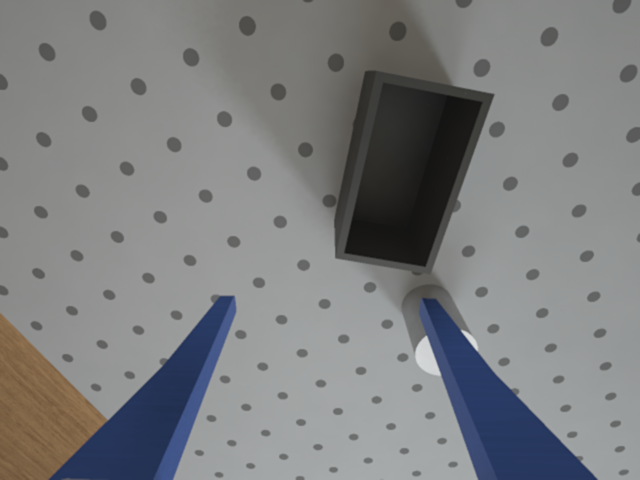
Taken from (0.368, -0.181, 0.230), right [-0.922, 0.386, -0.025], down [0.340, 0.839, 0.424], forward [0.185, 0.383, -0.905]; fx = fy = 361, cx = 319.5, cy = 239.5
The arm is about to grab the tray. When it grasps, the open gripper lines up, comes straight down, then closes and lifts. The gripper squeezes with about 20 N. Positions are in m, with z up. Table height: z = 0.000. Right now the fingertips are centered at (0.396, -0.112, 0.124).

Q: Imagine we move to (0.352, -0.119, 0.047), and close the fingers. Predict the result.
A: It's held firmly, and lifts cleanly.

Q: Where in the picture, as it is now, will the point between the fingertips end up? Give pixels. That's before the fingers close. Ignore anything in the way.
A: (403, 179)

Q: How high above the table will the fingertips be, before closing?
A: 0.047 m
